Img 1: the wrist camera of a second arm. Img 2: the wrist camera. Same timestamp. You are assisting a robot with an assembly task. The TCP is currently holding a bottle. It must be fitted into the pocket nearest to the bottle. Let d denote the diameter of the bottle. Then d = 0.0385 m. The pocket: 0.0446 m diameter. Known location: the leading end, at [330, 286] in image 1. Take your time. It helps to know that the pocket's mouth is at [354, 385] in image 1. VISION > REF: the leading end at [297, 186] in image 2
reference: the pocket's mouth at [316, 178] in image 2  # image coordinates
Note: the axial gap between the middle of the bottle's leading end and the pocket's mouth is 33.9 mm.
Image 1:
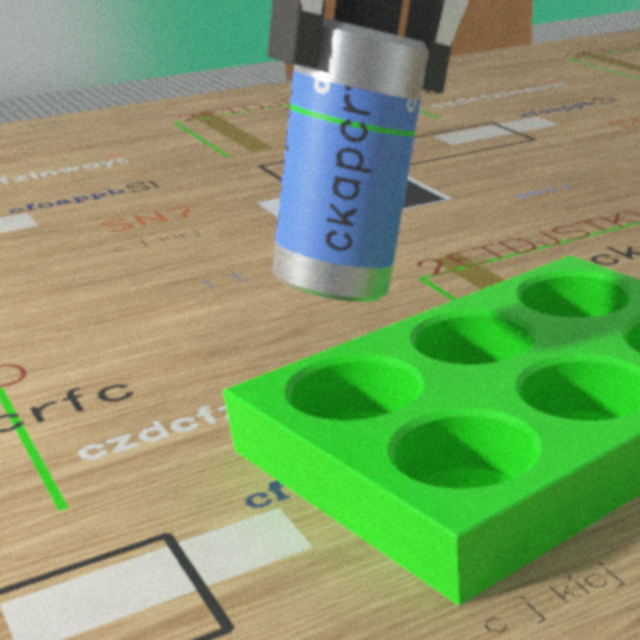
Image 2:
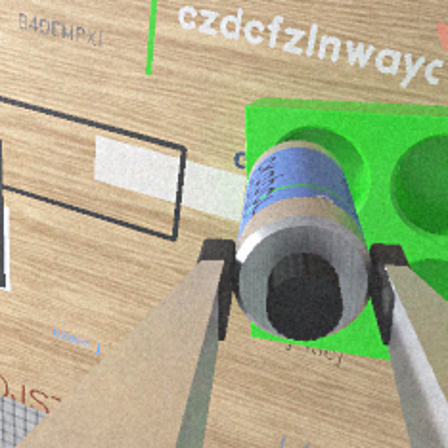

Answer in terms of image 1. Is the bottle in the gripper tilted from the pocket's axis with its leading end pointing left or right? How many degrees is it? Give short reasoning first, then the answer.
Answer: Leading end at [330, 286]
50 mm back along its center line: [352, 123]
If it were straight, that would be at [311, 124]
The difference has a component of 41.1 px right
At about 3.32 px/mm, that's 41.1 / 3.32 = 12.4 mm
Its back end leans asin(12.4 / 50) = 14° that way, so its leading end points left
So: 14° left

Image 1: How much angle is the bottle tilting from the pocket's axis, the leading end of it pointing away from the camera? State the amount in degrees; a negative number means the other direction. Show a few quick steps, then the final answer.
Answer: If it were straight, the bottle would be seen about 68° from end-on
It's seen about 77° from end-on
Its back end leans 77 - 68 = 9° away from the camera, so its leading end points towards the camera
So: -9

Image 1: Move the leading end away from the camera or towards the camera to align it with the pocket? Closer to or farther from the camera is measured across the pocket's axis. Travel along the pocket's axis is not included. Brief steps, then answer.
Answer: Image 1: leading end at [330, 286], pocket at [354, 385]
Image 2: leading end at [297, 186], pocket at [316, 178]
Let g be the gap along the axis, d the offset away from image 1's camera, and s the offset to the right in image 1
s ≈ -4.1 mm
In image 1 it looks 32.8 mm out along the axis: 0.89 g + 0.46 d = 32.8
In image 2 it looks 7.3 mm out along the axis: 0.38 g - 0.93 d - 0.01 s = 7.3
Solving: g = 33.8 mm, d = 6.0 mm
So: Towards
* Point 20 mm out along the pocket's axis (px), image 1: [348, 331]
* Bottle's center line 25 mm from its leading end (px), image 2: [298, 210]
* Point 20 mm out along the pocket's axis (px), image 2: [305, 192]
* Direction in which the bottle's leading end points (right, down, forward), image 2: [0.00, -0.37, 0.93]
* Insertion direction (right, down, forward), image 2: [0.29, -0.33, 0.90]
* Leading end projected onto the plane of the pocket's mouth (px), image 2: [317, 162]
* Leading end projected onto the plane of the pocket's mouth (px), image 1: [341, 378]

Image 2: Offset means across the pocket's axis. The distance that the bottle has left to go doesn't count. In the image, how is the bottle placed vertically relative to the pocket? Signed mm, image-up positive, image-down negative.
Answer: +7.2 mm
